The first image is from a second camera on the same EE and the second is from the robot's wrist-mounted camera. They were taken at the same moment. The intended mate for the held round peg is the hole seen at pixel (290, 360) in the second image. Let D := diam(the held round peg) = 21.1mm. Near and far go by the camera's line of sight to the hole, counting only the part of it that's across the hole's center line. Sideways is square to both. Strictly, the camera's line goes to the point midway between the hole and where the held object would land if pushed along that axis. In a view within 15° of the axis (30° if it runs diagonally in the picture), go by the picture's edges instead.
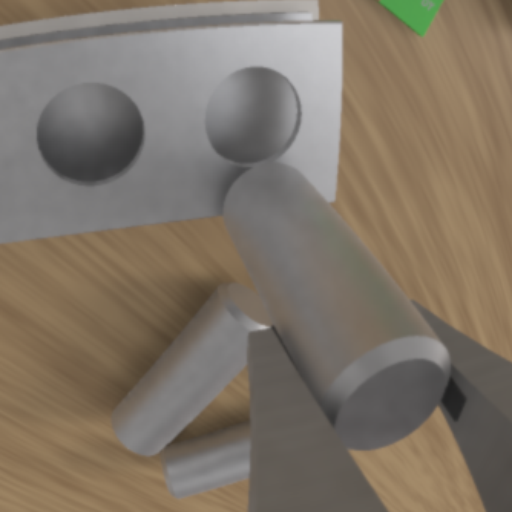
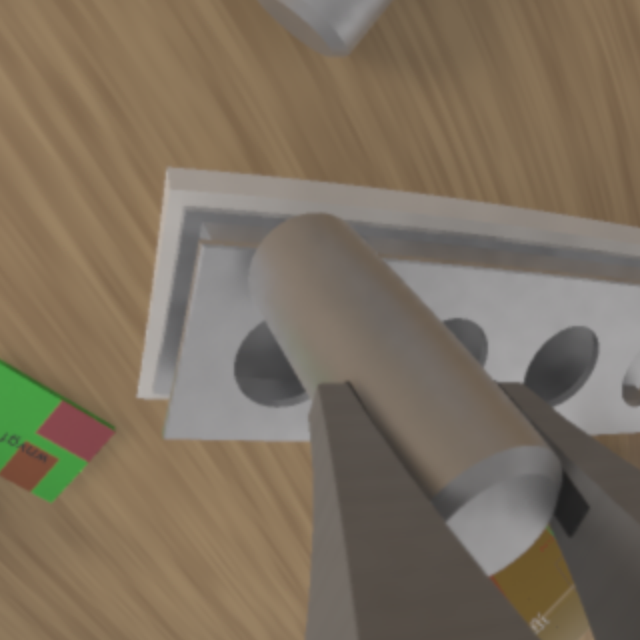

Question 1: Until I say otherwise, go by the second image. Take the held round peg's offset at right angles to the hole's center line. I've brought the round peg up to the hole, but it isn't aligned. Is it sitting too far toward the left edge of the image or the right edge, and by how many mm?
The right edge, 10.5 mm

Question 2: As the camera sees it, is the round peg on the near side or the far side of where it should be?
the near side

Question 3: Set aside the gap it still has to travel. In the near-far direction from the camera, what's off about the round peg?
It's too near the camera.

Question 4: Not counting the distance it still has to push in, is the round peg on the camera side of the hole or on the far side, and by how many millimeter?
On the camera side, 16.8 mm.

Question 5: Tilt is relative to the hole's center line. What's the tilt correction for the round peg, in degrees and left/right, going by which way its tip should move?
2° right

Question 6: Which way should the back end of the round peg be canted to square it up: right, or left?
It should be canted left.

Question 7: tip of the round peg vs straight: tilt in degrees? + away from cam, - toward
-2°
